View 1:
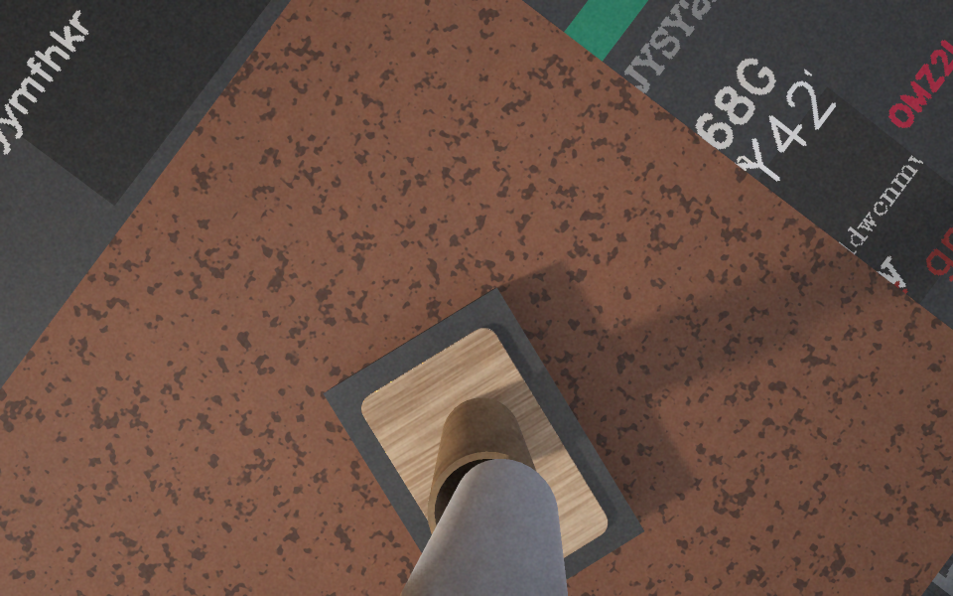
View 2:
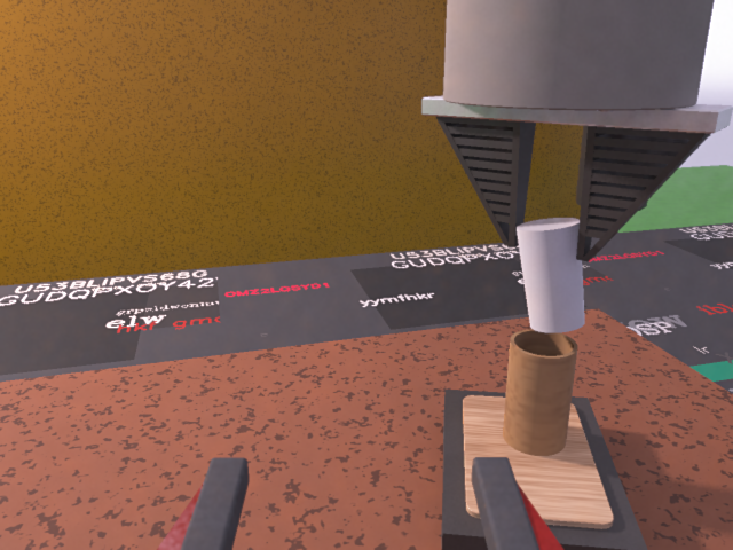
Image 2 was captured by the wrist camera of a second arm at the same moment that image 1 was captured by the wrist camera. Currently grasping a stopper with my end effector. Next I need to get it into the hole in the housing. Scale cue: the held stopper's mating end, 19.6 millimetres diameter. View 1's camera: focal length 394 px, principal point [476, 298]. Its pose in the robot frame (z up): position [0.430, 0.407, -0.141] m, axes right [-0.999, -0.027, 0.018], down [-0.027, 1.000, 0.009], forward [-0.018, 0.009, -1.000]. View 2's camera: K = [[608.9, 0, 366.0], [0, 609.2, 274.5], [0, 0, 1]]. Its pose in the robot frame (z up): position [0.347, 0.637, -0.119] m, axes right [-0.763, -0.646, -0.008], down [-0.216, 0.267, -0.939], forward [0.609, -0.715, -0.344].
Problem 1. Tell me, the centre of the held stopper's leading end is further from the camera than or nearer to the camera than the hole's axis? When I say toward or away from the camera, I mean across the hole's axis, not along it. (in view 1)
Nearer

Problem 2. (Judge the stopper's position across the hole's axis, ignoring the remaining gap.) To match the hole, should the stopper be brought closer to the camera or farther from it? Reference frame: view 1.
Farther

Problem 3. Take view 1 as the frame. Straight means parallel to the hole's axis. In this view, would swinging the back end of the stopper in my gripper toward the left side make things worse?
Yes

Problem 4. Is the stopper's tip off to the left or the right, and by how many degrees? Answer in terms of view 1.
The right, 11°

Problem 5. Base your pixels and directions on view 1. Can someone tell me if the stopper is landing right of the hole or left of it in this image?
It's landing right of it.

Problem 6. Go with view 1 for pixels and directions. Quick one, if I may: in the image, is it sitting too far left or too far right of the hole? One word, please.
right
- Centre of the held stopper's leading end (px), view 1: [504, 511]
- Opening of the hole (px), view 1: [487, 511]
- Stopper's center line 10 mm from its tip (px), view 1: [498, 547]
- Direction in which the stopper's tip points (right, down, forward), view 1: [0.17, -0.02, 0.98]
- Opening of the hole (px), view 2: [543, 342]
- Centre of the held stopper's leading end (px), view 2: [557, 323]
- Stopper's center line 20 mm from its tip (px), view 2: [551, 269]
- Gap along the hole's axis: 7 mm
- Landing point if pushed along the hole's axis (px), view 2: [555, 341]
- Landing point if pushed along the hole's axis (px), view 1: [501, 491]
